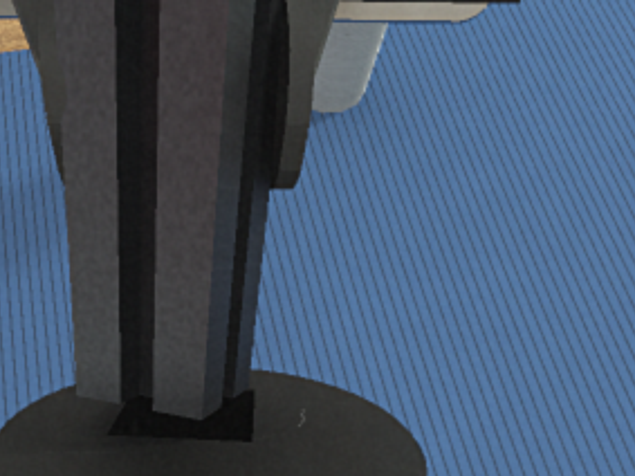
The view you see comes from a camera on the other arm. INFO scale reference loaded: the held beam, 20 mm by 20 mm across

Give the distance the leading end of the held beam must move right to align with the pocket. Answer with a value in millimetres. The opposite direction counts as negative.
3.0

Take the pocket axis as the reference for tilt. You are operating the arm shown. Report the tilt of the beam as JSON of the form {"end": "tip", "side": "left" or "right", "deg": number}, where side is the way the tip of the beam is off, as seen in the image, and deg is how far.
{"end": "tip", "side": "left", "deg": 3}

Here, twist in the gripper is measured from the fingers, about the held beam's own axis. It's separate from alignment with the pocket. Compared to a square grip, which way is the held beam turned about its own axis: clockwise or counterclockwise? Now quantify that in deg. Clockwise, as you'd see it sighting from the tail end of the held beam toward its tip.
25° clockwise

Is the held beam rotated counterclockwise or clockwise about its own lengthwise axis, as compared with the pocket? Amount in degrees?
17° clockwise

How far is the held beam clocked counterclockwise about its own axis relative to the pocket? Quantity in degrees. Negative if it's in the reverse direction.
-17

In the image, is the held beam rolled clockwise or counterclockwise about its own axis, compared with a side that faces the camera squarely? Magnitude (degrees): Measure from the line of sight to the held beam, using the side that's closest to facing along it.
26° clockwise

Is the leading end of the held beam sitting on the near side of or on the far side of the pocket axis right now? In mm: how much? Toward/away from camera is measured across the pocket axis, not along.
2.3 mm to the far side

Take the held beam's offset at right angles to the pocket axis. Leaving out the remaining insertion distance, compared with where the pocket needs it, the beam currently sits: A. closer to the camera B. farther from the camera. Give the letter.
B

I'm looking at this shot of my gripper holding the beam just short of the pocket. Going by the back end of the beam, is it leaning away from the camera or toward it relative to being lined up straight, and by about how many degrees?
Away from the camera, 5°

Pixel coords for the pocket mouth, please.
[187, 410]

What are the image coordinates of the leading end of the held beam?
[167, 391]

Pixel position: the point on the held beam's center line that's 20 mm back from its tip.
[172, 245]

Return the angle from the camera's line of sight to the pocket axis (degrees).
68

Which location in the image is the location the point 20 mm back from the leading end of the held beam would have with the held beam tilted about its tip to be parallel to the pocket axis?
[163, 246]

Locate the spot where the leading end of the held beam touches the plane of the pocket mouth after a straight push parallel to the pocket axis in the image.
[168, 405]

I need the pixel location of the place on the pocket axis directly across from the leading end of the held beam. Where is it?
[187, 396]
